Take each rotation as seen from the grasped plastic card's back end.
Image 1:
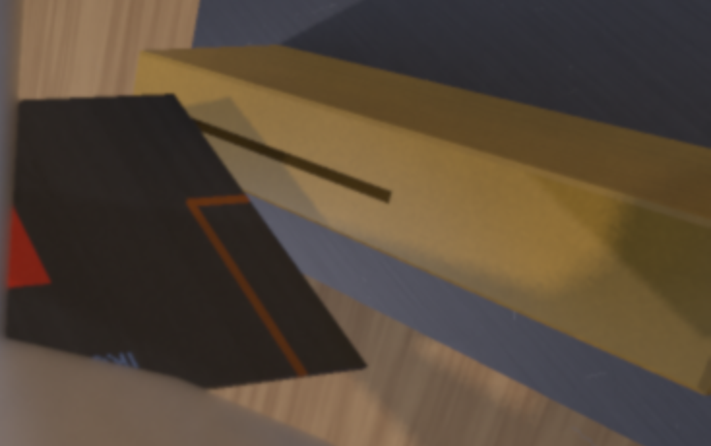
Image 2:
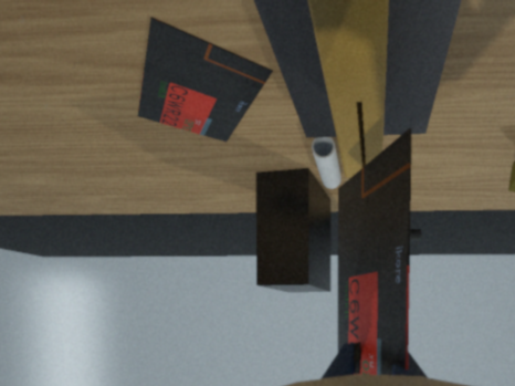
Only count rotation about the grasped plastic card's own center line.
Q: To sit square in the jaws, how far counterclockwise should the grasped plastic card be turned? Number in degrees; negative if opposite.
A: 29
